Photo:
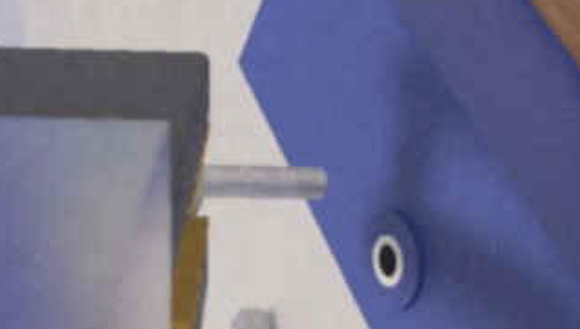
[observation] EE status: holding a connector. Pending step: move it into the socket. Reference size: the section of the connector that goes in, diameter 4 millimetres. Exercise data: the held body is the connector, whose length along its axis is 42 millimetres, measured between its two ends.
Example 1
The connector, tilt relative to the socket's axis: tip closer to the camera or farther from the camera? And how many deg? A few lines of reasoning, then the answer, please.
If it were straight, the connector would be seen about 59° from end-on
It's seen about 58° from end-on
Its tail end leans 59 - 58 = 1° closer to the camera, so its tip points farther from the camera
Answer: farther, 1 deg
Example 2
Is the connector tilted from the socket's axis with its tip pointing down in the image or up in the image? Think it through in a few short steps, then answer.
Tip at (322, 183)
10 mm back along its center line: (250, 181)
If it were straight, that would be at (250, 187)
The difference has a component of 5.7 px up in the image
At about 8.39 px/mm, that's 5.7 / 8.39 = 0.7 mm
Its tail end leans asin(0.7 / 10) = 4° that way, so its tip points down in the image
Answer: down
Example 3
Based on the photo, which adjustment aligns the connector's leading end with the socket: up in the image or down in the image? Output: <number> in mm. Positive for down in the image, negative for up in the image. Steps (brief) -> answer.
Tip at (322, 183), socket at (387, 260)
Gap along the axis ≈ 10.7 mm
Pushed straight in, it lands at (394, 178)
Its miss has a component of 81.1 px up in the image
Scale that way ≈ 7.74 px/mm
Offset = 81.1 / 7.74 = 10.5 mm
Answer: 10.5
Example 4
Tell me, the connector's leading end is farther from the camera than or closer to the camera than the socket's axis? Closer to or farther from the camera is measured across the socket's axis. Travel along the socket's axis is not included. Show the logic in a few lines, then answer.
Tip at (322, 183), socket at (387, 260)
Gap along the axis ≈ 10.7 mm
Pushed straight in, it lands at (394, 178)
Its miss has a component of 13.4 px closer to the camera
Scale that way ≈ 4.36 px/mm
Offset = 13.4 / 4.36 = 3.1 mm
Answer: closer
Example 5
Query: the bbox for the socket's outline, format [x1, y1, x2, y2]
[378, 243, 397, 278]
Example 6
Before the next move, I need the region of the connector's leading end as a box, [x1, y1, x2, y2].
[316, 172, 328, 194]
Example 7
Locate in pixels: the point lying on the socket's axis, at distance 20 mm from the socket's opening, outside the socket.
(250, 275)
